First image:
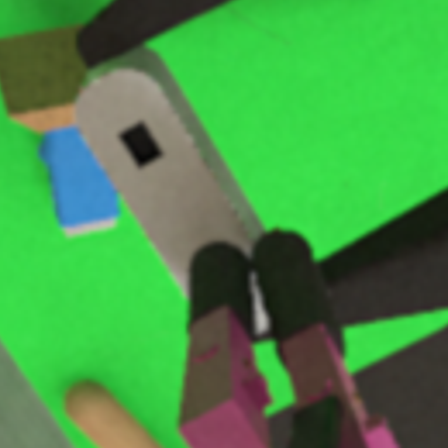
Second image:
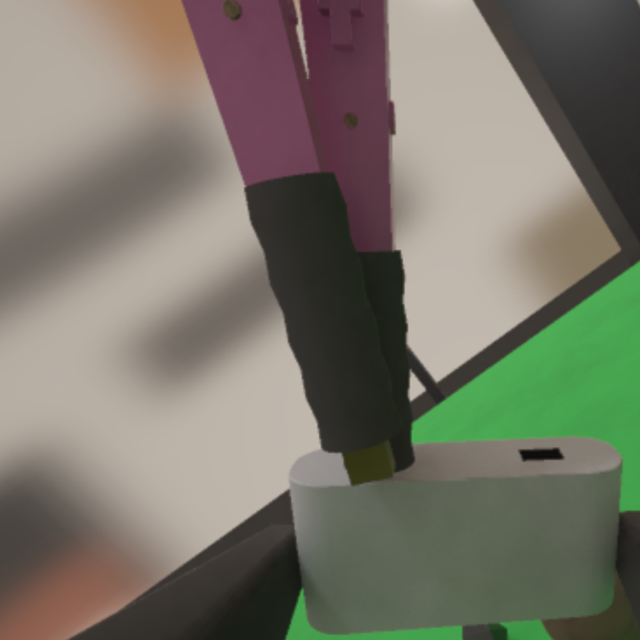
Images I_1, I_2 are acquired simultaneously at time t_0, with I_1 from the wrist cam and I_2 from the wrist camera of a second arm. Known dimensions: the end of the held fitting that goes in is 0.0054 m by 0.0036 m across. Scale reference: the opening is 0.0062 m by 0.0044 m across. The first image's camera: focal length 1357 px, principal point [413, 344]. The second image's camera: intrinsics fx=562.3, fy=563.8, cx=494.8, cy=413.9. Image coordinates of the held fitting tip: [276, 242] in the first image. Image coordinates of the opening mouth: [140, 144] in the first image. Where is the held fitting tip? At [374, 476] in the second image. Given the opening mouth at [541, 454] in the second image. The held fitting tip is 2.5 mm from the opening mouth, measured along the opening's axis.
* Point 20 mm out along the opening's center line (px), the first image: [134, 177]
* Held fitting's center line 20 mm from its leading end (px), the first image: [295, 300]
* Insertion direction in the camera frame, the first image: [-0.14, -0.37, 0.92]
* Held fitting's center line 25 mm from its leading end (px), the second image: [318, 279]
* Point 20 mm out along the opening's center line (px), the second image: [544, 321]
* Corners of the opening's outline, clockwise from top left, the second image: [519, 449], [558, 448], [564, 458], [523, 460]
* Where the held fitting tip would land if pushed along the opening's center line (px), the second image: [375, 493]
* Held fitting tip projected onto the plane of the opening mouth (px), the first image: [275, 237]
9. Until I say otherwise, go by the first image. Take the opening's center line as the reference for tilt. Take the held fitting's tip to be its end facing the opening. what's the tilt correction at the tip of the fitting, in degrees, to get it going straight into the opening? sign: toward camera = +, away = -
-9°
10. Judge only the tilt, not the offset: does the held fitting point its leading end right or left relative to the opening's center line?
Left
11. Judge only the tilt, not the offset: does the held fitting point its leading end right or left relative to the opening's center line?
Left
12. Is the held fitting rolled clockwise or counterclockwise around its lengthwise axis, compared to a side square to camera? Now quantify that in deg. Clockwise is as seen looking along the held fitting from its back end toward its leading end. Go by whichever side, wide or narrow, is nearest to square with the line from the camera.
12° counterclockwise
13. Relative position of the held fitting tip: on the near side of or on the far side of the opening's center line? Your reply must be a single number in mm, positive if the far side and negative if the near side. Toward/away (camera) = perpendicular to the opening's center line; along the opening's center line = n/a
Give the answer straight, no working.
15.1
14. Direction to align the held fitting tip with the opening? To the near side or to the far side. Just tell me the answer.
Near side
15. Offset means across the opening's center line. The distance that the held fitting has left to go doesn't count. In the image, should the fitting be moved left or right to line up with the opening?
Left
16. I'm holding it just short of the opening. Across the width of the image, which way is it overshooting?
To the right.
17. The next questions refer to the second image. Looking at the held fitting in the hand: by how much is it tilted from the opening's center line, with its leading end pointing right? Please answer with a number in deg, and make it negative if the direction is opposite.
10
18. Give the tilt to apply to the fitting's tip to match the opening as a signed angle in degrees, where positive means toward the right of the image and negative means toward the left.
-10°
